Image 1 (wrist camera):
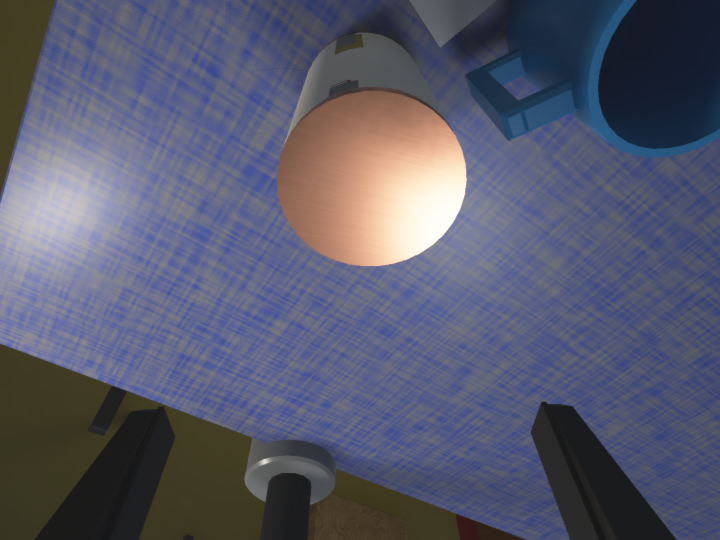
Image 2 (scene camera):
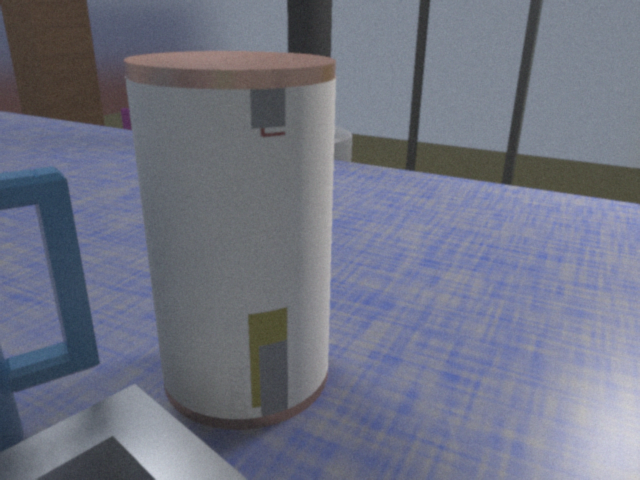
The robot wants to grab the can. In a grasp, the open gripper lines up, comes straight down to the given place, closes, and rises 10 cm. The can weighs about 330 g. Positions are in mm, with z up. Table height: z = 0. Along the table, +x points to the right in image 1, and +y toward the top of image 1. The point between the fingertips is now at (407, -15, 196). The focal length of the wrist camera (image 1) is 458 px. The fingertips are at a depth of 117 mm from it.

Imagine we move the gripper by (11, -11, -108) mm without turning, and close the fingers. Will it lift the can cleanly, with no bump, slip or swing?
No.

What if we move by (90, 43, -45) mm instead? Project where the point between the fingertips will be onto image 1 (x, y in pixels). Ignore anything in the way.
(668, 186)

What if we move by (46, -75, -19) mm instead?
(473, 498)
